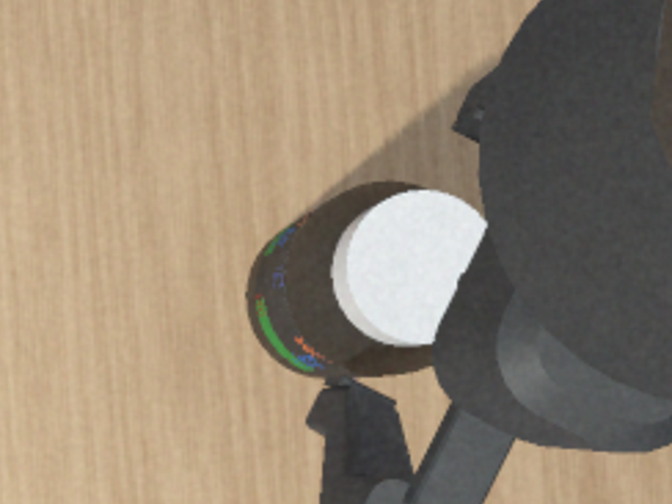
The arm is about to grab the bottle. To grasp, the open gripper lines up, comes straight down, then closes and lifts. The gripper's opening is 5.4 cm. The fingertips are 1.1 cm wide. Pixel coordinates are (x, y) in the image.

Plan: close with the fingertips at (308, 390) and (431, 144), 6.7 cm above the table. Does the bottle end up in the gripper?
Yes
